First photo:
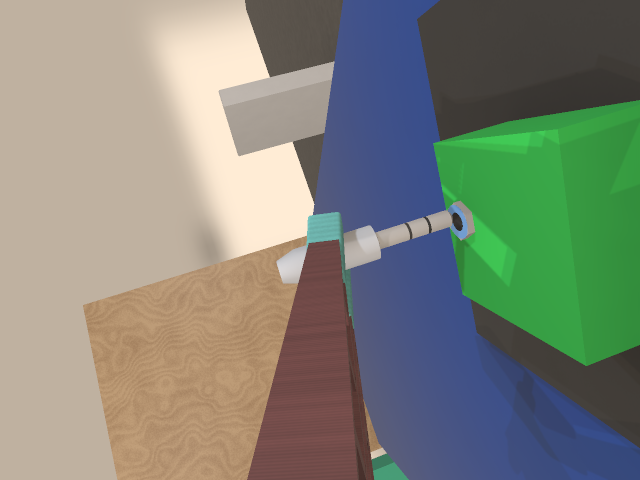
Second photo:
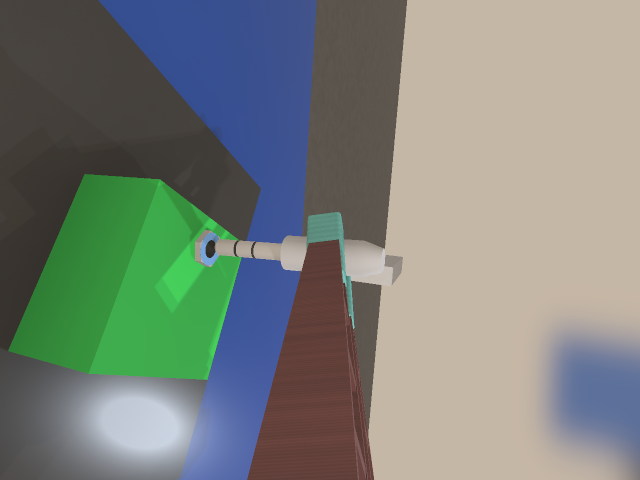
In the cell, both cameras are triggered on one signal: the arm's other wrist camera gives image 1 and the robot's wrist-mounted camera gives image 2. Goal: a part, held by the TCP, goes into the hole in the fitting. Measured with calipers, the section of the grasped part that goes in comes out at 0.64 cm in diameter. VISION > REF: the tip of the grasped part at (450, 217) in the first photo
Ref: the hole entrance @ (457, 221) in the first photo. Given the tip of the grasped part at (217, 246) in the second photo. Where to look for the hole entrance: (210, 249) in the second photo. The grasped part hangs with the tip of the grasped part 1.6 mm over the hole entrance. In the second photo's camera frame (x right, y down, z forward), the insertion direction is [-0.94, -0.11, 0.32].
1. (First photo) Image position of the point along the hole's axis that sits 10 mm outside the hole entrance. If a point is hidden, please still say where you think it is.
(432, 229)

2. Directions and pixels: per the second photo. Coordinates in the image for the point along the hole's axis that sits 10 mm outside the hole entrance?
(232, 252)

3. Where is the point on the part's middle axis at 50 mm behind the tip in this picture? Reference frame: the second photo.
(339, 256)

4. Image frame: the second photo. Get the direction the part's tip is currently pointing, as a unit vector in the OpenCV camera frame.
[-0.95, -0.07, 0.32]

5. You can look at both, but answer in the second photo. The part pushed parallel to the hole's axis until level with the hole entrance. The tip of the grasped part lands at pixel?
(214, 246)

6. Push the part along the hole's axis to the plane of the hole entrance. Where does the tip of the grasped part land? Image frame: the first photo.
(453, 216)

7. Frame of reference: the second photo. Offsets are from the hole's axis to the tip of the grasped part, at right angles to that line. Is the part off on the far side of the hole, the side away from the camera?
Yes

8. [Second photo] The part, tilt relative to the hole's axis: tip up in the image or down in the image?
down

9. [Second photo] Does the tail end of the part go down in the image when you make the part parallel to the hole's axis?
yes

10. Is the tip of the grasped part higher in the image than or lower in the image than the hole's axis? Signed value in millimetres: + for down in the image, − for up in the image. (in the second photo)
-1.2
